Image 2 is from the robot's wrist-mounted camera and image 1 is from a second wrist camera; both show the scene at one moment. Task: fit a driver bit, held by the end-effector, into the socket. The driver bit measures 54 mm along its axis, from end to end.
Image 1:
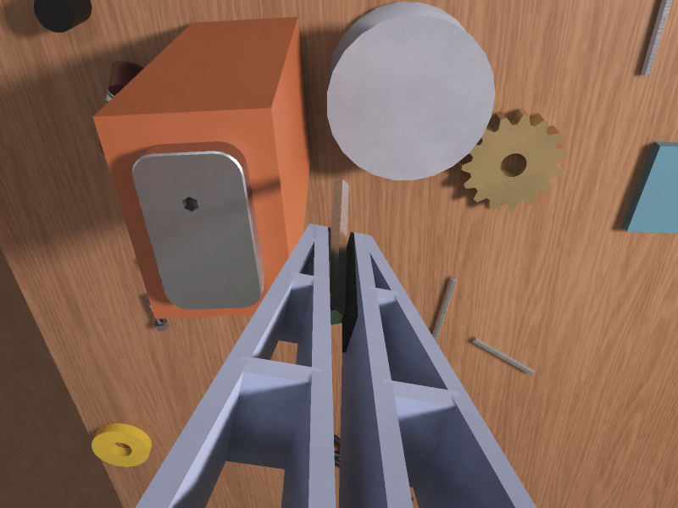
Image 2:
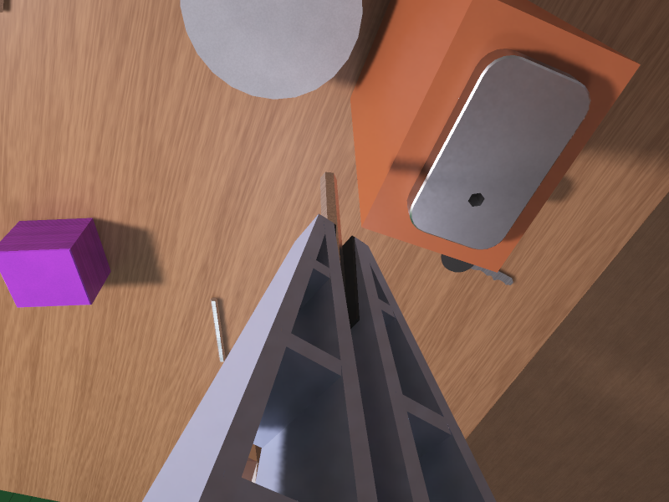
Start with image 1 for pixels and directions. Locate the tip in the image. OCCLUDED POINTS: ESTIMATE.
(340, 185)
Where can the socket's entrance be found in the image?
(190, 204)
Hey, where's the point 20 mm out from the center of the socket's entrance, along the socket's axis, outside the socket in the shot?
(173, 241)
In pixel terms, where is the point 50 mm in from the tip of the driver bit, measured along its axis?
(334, 303)
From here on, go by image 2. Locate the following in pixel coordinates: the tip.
(328, 178)
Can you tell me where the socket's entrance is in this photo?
(476, 199)
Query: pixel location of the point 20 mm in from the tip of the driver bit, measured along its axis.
(330, 216)
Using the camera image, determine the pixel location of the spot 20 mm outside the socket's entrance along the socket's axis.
(493, 236)
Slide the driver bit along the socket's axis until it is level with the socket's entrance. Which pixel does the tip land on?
(328, 169)
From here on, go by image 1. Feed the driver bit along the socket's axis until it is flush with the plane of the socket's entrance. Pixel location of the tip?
(340, 176)
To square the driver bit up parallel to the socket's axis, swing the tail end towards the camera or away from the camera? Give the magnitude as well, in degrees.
towards, 1 deg
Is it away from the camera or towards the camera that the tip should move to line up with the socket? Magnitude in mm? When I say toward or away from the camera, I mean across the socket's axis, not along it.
away, 20 mm
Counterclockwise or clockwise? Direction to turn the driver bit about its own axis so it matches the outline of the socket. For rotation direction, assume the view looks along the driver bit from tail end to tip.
counterclockwise
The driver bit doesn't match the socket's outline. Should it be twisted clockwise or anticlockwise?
anticlockwise
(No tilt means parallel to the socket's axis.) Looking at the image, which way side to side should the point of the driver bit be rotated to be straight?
Left
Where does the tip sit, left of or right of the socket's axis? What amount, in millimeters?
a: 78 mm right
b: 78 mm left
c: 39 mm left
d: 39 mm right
d
